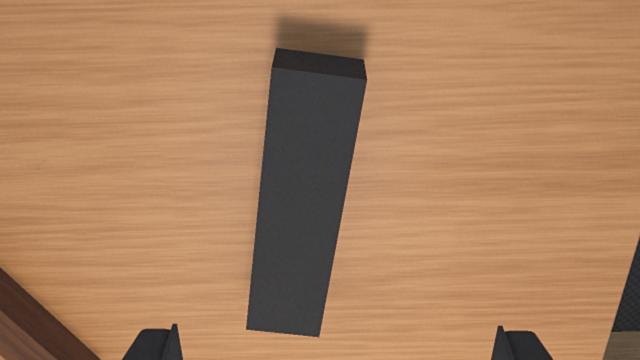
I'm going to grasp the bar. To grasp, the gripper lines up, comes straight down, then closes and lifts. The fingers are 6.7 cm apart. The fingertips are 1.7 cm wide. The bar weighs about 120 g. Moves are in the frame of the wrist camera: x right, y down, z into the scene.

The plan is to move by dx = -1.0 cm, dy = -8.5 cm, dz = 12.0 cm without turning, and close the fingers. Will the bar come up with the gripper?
Yes.
